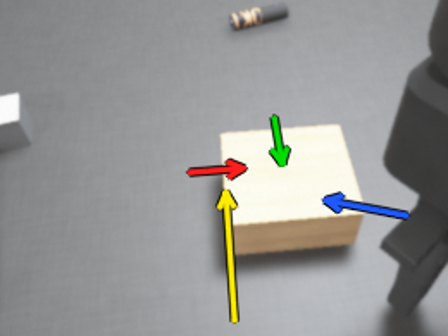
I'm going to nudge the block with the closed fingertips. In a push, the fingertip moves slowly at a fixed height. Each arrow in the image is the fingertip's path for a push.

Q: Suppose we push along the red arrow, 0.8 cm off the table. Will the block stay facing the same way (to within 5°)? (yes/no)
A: no
